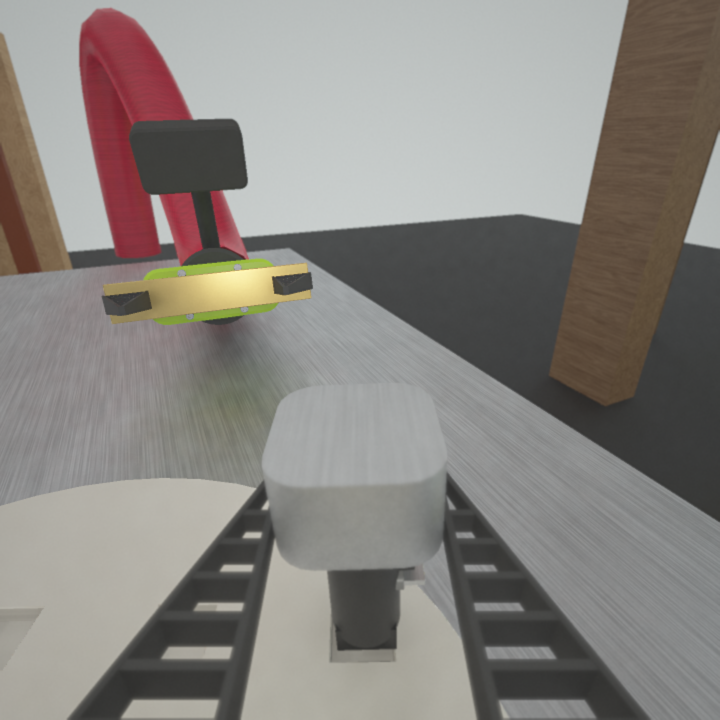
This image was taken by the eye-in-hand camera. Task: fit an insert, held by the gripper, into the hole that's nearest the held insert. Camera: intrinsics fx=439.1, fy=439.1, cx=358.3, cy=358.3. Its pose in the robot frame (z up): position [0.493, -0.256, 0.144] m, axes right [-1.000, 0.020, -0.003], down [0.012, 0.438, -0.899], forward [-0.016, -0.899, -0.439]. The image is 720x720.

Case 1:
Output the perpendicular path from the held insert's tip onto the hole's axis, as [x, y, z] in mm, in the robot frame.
[1.5, 1.3, 0.0]
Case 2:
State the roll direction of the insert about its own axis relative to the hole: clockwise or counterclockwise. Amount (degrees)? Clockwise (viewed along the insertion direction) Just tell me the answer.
clockwise, 1°
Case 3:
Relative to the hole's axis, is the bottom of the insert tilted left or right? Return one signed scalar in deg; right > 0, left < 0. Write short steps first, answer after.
Bottom at (366, 622)
50 mm back along its center line: (358, 493)
If it were straight, that would be at (367, 492)
The difference has a component of 9.0 px left
At about 4.09 px/mm, that's 9.0 / 4.09 = 2.2 mm
Its back end leans asin(2.2 / 50) = 3° that way, so its bottom points right
=> +3
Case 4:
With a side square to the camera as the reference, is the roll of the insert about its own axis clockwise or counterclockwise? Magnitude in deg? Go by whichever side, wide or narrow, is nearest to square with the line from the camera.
clockwise, 3°
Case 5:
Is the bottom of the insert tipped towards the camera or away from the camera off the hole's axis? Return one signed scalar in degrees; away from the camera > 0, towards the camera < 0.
0
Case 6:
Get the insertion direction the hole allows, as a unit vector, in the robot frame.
[0.00, 0.00, -1.00]
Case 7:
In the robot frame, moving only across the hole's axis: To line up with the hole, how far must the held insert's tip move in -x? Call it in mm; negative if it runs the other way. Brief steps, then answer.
Move right ≈ -1.5 mm, along [-1.00, 0.03, 0.00]
Move away from the camera ≈ -1.3 mm, along [-0.03, -1.00, 0.00]
x: -1.5 × -1.0 + -1.3 × -0.03 = 1.5 mm
=> -1.5
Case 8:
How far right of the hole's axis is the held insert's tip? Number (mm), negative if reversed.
+1.5
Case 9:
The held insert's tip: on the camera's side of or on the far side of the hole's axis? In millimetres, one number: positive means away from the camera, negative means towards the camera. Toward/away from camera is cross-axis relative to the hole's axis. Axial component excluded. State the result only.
+1.3
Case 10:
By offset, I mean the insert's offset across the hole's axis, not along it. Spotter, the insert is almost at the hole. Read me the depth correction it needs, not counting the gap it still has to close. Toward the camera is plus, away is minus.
+1.3 mm
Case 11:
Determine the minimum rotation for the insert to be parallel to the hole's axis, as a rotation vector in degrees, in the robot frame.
[0, -3, 0]
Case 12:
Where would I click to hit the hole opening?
(361, 628)
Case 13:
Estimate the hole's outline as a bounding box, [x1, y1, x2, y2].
[330, 600, 394, 661]
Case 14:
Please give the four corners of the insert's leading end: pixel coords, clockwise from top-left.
(341, 598), (391, 596), (395, 649), (339, 650)
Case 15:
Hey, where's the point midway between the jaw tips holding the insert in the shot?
(358, 473)
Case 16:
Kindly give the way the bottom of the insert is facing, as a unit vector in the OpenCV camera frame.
[0.05, 0.90, 0.44]
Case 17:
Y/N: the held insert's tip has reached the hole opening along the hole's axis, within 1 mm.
yes
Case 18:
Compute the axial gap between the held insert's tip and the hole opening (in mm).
0.9 mm
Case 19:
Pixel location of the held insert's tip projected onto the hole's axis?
(361, 626)
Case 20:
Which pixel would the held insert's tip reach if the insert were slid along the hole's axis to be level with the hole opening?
(366, 624)
